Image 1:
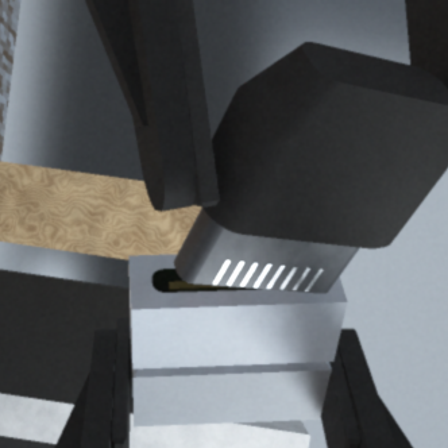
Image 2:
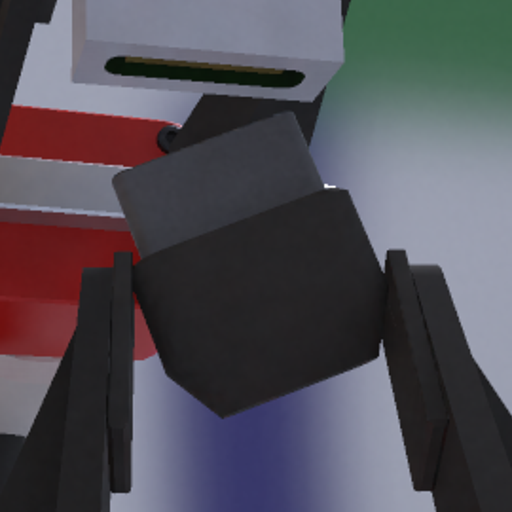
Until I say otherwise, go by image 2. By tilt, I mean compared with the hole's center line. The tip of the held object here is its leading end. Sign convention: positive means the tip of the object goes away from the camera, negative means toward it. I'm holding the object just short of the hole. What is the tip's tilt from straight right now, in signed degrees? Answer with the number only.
-6
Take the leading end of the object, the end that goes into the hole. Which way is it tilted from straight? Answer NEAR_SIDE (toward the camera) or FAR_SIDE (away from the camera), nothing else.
NEAR_SIDE
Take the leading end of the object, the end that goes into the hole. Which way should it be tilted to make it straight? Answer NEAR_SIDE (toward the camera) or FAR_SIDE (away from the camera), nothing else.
FAR_SIDE
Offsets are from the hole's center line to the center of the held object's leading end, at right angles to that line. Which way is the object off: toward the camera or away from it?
Away from the camera, 6 mm.
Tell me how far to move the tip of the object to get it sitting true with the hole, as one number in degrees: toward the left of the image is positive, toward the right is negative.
-20°
